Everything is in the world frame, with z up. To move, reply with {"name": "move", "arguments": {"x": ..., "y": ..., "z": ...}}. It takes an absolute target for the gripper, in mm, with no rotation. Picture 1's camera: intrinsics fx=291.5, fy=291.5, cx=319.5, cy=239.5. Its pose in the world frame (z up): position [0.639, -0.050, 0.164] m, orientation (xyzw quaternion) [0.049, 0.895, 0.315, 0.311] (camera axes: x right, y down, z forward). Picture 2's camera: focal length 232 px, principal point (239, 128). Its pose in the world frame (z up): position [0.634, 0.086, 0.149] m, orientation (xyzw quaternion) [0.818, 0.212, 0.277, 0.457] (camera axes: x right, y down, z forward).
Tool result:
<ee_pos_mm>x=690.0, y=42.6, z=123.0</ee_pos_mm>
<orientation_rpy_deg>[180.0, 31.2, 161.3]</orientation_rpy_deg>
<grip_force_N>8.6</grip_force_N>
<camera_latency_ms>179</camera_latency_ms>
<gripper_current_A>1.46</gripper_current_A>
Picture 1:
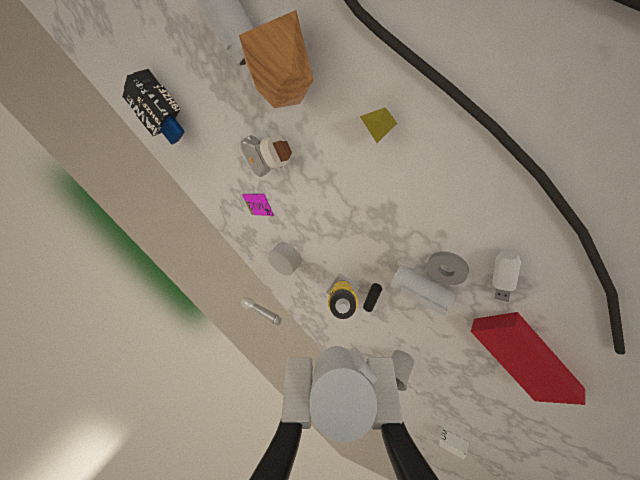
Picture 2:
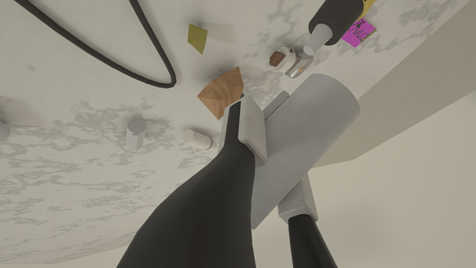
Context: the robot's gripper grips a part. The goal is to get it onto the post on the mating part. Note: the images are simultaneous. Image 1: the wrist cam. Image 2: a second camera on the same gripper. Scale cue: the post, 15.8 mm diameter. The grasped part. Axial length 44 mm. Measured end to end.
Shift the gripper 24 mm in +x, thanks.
{"name": "move", "arguments": {"x": 714.0, "y": 42.6, "z": 123.0}}
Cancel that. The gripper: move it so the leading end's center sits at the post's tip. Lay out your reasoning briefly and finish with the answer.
Now at x=690.0, y=42.6, z=123.0
Move by x=11.7, y=-3.8, z=-28.1
x: 690.0 + 11.7 = 701.7
y: 42.6 - 3.8 = 38.8
z: 123.0 - 28.1 = 94.9
Answer: {"name": "move", "arguments": {"x": 701.7, "y": 38.8, "z": 94.9}}
